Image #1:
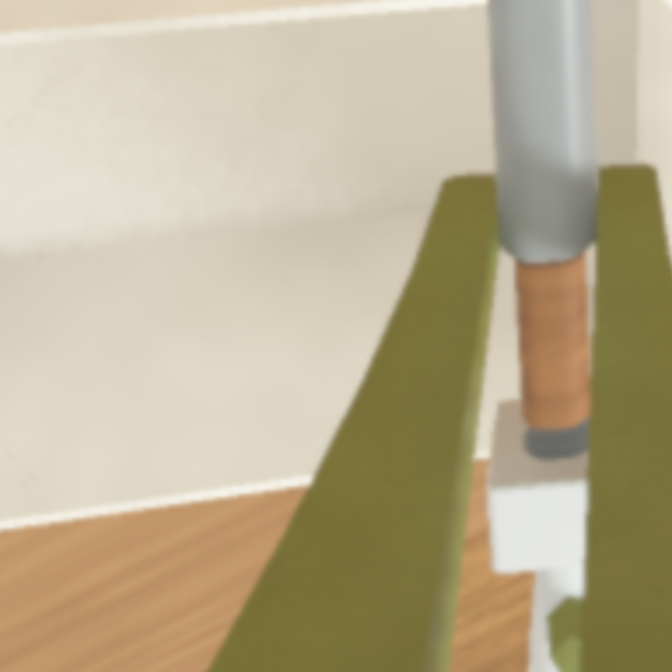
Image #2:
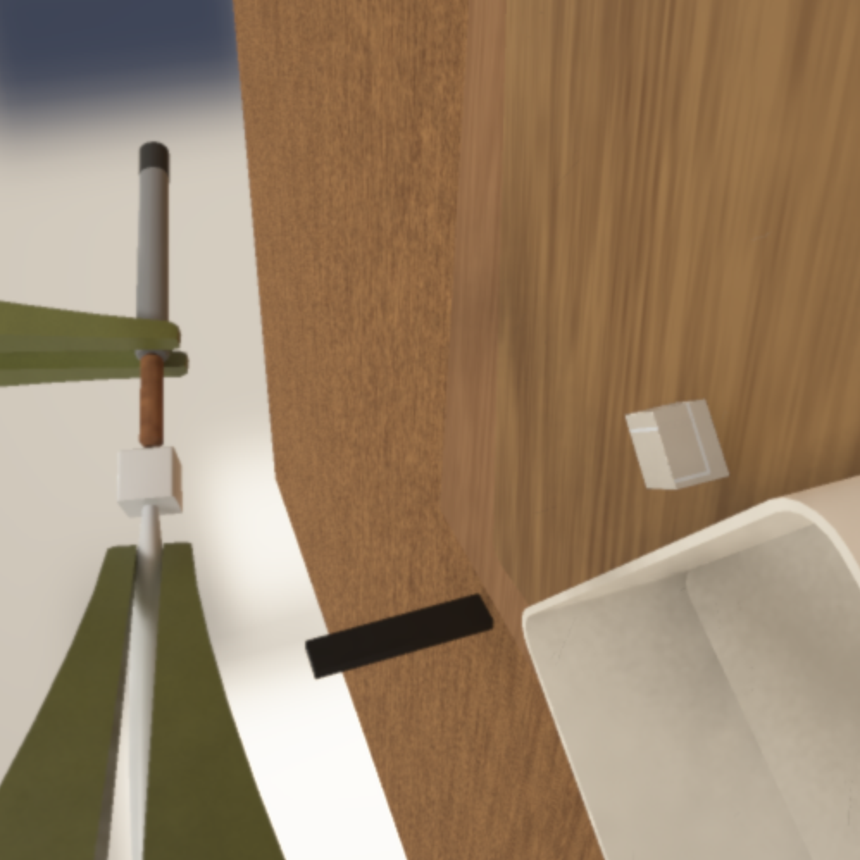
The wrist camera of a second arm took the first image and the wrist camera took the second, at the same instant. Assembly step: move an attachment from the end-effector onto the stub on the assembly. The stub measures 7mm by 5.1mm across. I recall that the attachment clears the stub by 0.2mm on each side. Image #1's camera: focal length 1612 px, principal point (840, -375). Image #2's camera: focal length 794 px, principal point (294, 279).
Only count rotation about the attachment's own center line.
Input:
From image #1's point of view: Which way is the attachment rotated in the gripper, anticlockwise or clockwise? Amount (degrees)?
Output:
7° clockwise
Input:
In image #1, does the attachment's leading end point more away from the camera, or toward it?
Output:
Toward
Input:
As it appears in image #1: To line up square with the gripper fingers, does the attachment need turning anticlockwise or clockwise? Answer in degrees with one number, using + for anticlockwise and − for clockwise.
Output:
7
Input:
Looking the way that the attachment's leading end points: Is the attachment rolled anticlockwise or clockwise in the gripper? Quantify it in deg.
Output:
7° anticlockwise
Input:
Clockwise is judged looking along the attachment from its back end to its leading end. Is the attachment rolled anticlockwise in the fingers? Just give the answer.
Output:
Yes
